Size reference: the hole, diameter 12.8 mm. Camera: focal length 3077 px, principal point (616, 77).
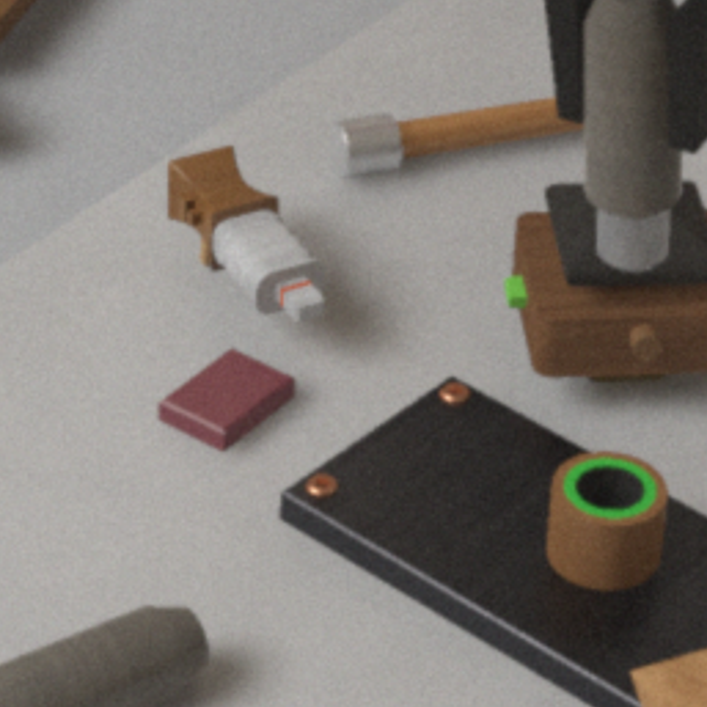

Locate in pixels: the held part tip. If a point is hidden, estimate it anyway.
(632, 257)
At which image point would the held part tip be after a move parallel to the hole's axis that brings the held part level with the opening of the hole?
(609, 487)
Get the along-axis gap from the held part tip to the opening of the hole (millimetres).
51.1
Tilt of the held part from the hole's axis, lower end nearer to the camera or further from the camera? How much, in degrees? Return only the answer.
0°
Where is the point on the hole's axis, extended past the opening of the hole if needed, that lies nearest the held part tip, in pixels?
(633, 257)
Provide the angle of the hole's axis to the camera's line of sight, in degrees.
51
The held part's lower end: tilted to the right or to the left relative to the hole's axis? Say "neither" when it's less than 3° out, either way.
right
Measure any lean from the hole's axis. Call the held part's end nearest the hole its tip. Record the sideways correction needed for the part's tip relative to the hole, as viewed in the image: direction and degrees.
Left, 4°
